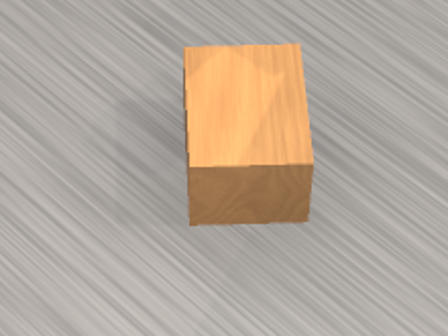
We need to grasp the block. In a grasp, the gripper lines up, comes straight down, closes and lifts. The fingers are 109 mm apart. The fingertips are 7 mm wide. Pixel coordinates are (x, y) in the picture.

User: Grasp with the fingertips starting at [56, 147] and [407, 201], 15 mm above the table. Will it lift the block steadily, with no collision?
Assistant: Yes
